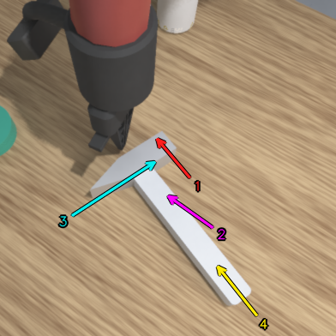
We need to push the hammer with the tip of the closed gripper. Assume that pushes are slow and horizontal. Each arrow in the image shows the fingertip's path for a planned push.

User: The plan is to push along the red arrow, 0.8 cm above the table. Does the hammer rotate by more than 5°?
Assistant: Yes
